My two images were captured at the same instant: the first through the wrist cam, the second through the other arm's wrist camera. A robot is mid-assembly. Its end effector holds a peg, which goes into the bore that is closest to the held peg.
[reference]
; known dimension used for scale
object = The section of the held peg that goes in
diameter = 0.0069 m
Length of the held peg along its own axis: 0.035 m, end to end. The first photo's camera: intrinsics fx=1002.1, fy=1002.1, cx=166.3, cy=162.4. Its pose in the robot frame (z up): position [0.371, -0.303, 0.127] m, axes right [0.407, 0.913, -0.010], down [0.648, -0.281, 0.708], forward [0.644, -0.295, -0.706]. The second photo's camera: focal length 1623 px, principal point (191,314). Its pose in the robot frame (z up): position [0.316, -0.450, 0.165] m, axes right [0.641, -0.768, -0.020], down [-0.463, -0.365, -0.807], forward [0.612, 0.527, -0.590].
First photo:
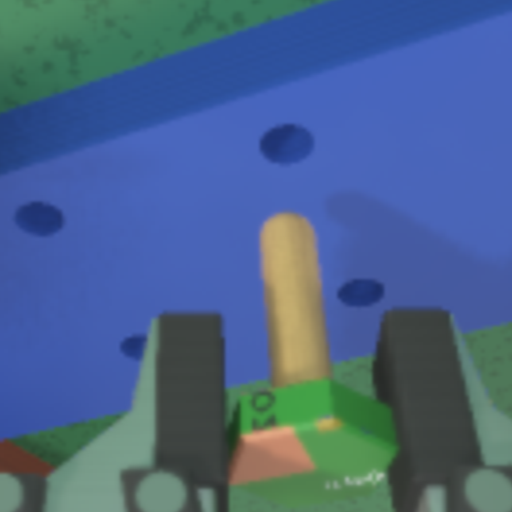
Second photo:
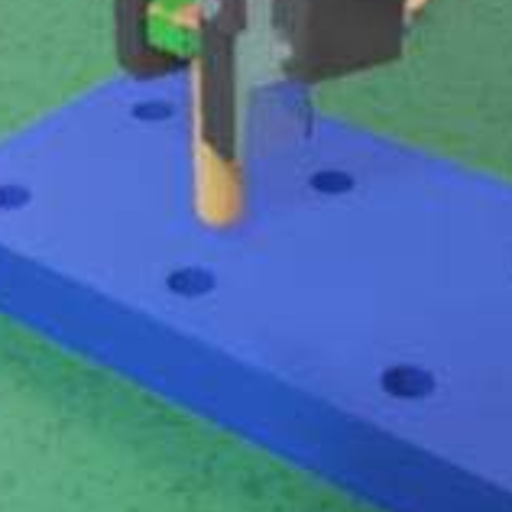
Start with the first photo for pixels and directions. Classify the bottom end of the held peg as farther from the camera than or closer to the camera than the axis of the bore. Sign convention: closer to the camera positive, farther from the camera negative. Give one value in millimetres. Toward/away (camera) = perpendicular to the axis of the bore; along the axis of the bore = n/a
-4.6

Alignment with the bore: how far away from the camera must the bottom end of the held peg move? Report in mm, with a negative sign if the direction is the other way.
-4.6

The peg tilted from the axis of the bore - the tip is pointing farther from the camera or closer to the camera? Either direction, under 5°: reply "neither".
neither
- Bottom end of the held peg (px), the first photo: (285,219)
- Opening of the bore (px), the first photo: (286,144)
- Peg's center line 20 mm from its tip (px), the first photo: (298,350)
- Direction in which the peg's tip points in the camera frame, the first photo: [0.01, -0.71, 0.71]
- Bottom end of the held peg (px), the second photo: (221,222)
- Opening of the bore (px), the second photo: (191,281)
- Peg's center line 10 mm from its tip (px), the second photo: (220,161)
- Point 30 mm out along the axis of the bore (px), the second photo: (186,94)
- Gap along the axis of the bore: 8.8 mm
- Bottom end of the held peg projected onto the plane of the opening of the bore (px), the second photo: (221,274)
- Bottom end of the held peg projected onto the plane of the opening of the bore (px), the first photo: (280,170)
